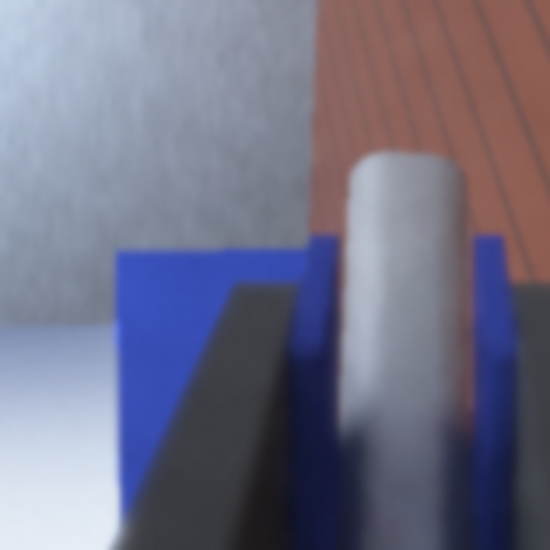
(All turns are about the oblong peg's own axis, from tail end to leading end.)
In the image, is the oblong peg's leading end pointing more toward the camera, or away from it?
away
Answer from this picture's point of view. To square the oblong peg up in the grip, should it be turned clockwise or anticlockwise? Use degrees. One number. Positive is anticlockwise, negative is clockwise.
5
